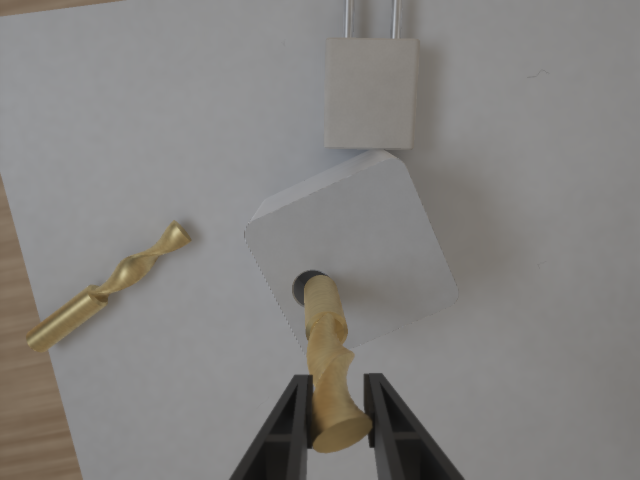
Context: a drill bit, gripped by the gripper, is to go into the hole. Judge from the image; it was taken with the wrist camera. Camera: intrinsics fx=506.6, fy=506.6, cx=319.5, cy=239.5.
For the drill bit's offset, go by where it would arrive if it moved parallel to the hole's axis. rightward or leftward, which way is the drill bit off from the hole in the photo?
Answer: rightward

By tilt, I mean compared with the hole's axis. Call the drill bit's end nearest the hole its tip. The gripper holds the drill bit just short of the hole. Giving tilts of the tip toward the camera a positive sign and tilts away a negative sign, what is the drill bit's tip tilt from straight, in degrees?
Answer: -3°

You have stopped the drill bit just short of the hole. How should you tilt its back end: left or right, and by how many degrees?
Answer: Left, 3°

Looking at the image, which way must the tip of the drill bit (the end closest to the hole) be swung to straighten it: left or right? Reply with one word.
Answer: right

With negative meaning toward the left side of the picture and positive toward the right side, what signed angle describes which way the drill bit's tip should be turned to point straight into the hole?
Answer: +3°
